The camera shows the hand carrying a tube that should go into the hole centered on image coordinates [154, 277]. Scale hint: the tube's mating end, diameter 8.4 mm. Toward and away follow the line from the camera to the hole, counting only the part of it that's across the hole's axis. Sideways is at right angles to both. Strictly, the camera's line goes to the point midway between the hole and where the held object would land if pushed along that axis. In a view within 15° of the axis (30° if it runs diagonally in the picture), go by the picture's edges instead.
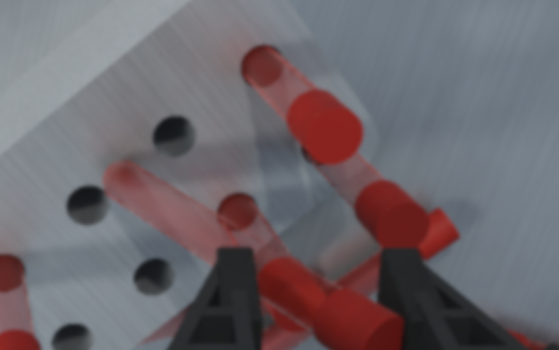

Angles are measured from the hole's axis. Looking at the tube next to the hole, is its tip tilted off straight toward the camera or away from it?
Its tip is tilted off toward the camera.
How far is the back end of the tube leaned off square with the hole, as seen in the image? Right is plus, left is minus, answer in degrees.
20°
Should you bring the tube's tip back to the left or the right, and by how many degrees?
The right, 20°
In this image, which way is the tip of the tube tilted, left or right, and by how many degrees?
Left, 20 degrees
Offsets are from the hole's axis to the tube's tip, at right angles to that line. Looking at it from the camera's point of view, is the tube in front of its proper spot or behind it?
front
